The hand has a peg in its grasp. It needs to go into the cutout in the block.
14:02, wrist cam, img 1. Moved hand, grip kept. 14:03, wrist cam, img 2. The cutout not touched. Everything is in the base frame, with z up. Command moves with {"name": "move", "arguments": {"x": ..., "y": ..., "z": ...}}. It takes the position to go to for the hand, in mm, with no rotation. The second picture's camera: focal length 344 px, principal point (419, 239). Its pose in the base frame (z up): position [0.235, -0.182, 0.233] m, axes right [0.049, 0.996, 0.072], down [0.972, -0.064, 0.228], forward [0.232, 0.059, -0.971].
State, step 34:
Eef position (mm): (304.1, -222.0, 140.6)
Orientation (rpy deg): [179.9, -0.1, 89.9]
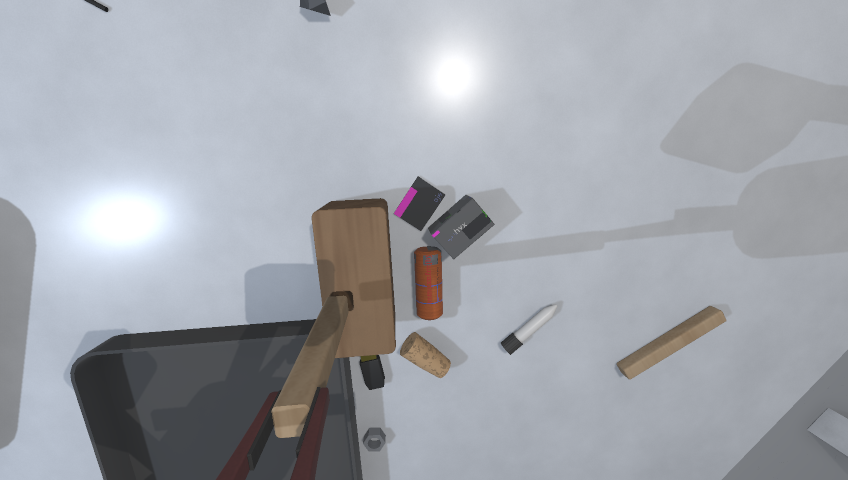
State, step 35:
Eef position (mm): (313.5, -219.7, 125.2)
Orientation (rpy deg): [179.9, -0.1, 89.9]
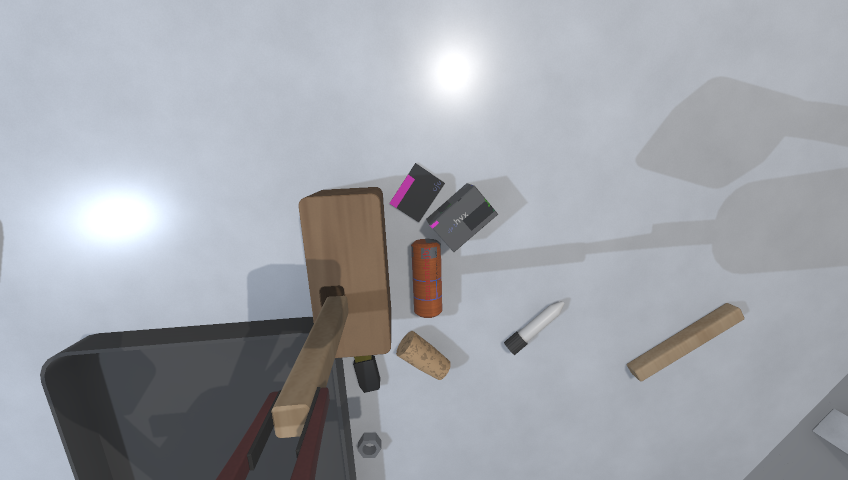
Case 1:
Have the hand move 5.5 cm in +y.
{"name": "move", "arguments": {"x": 313.5, "y": -164.7, "z": 125.2}}

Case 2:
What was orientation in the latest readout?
[179.9, -0.1, 89.9]

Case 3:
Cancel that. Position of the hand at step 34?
(304.1, -222.0, 140.6)

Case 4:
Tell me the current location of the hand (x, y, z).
(313.5, -219.7, 125.2)
